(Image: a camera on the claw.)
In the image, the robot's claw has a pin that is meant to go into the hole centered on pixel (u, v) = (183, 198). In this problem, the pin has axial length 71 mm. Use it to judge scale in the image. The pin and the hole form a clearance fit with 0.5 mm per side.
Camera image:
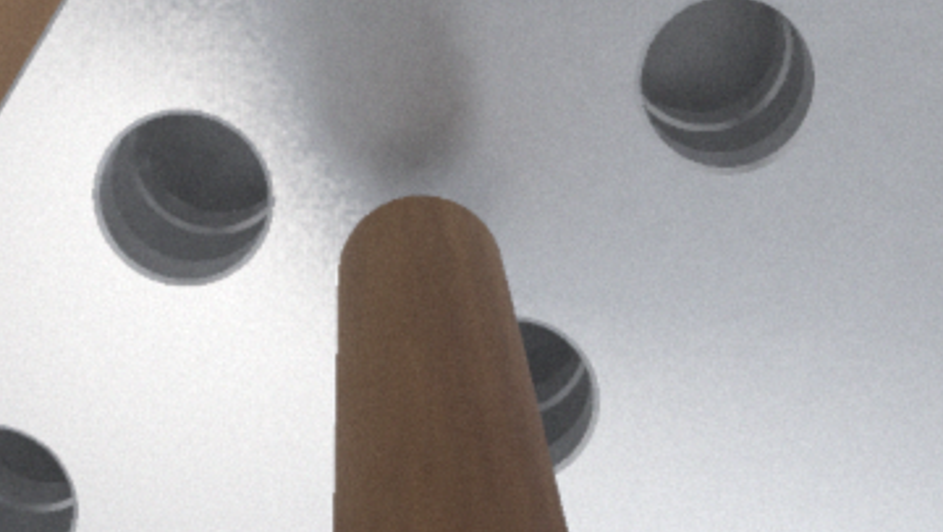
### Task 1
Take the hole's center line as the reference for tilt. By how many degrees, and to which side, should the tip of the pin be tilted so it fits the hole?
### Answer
4° to the right

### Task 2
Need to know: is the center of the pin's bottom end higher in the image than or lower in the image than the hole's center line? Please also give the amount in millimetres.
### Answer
lower, 2.8 mm

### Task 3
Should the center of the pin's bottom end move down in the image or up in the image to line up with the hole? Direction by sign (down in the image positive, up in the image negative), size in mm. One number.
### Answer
-2.8

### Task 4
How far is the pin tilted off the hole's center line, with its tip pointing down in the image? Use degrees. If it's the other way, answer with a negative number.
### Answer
-1

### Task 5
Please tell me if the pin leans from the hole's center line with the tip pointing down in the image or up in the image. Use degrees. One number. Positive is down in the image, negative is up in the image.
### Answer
-1
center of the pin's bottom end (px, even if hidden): [420, 271]
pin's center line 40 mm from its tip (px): [443, 480]
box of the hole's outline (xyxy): [99, 115, 267, 280]
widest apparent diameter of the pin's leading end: 133 px
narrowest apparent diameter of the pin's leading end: 127 px
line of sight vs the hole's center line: 15°
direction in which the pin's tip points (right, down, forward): [-0.04, -0.28, 0.96]
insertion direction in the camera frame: [0.03, -0.26, 0.97]
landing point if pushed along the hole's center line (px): [424, 238]
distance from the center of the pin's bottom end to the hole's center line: 17.8 mm
